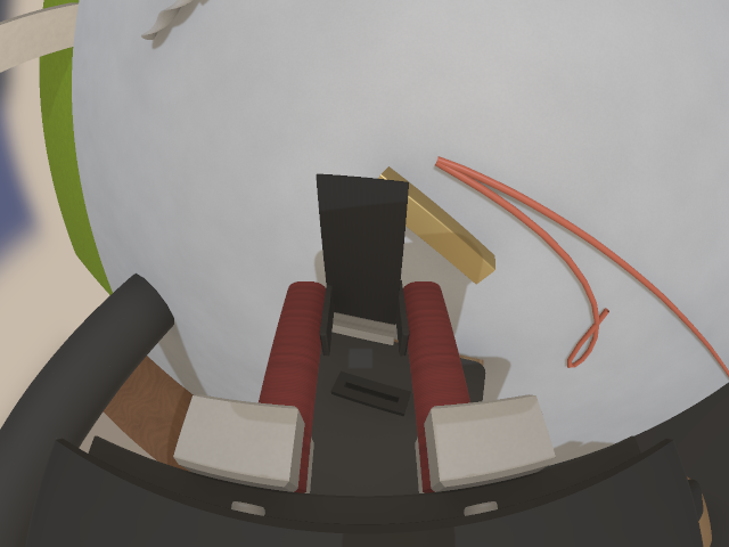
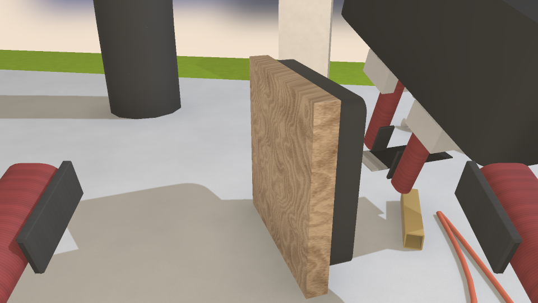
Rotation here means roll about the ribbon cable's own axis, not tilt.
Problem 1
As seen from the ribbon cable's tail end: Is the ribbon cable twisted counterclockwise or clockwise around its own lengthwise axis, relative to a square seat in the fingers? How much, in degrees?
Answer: Clockwise, 15.8°
